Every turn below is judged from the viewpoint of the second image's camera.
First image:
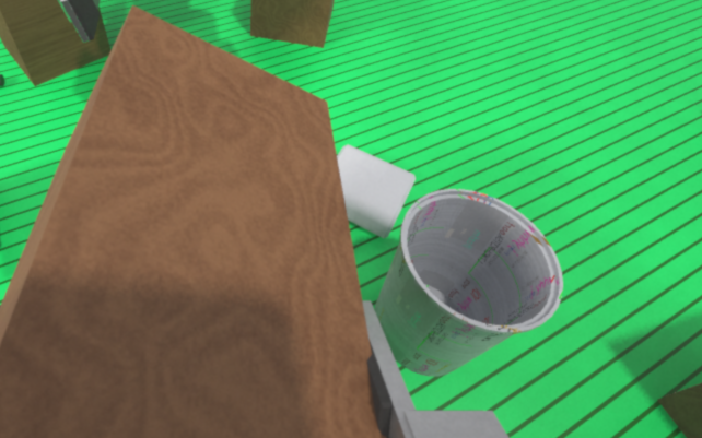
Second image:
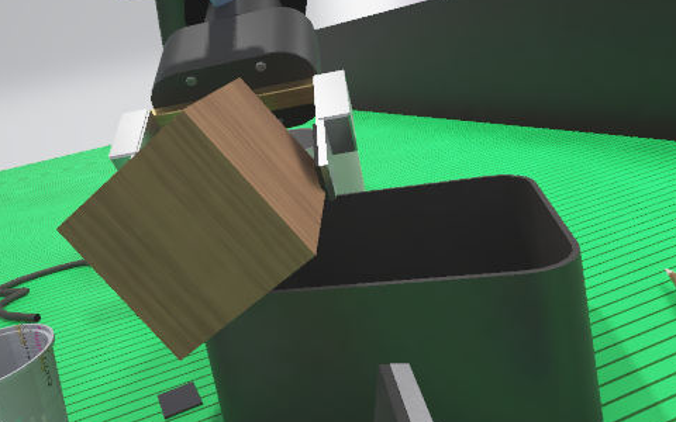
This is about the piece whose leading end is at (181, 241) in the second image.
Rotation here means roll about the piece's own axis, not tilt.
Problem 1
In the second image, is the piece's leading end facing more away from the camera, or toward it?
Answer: toward
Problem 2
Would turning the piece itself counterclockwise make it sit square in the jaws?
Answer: no
